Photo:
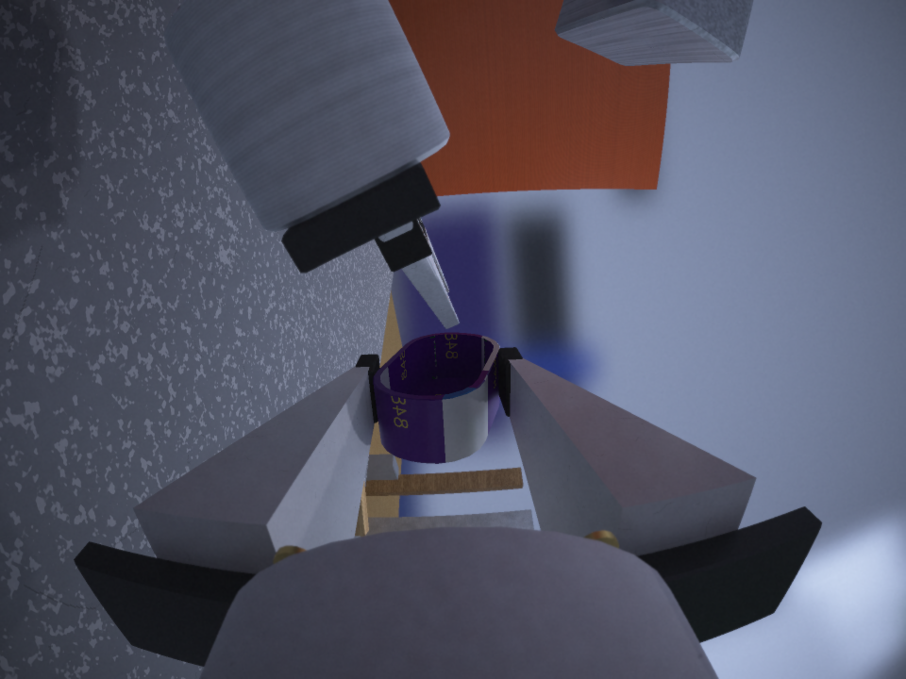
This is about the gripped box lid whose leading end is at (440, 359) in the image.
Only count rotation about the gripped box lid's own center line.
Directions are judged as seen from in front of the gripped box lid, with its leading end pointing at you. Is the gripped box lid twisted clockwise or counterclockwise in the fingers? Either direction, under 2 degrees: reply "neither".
clockwise
